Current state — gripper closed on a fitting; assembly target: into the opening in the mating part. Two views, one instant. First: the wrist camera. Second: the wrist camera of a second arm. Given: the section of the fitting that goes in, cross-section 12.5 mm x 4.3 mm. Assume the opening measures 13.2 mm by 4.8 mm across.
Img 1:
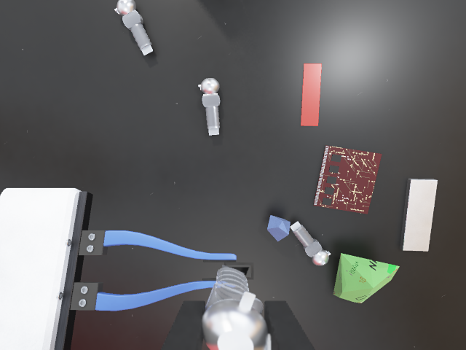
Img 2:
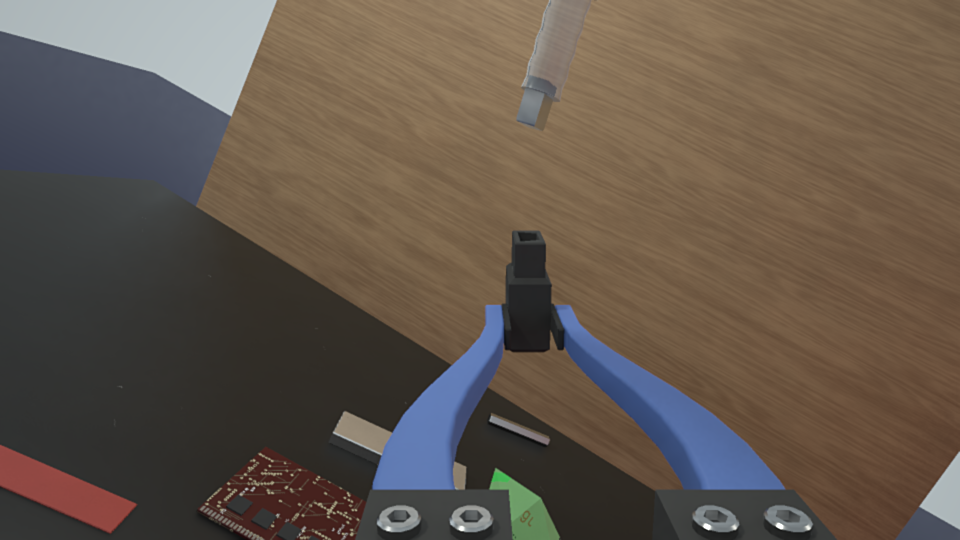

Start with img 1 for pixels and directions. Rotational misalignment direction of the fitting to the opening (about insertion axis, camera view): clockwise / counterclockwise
clockwise

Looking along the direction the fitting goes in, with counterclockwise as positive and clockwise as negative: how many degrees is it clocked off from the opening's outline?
-21°

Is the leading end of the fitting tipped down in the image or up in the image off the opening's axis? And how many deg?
Up, 17 degrees

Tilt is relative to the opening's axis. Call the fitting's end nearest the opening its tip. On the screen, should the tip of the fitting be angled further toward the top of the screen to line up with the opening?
No

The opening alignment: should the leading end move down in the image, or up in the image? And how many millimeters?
Down, 0.1 mm

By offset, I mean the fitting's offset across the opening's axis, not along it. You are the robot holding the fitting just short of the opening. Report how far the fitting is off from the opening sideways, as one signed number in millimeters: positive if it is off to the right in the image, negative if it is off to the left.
-2.7 mm
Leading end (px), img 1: [231, 272]
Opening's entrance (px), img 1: [238, 271]
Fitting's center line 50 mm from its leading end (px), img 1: [234, 318]
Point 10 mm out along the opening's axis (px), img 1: [237, 271]
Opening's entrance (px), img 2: [528, 236]
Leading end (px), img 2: [530, 126]
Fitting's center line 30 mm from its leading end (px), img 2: [569, 3]
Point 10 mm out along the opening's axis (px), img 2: [529, 197]
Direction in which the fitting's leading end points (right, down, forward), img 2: [-0.29, 0.94, 0.17]
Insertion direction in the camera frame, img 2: [0.00, 0.97, 0.25]
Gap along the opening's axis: 27.9 mm
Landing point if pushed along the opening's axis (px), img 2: [528, 238]
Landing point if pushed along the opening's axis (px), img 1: [234, 271]
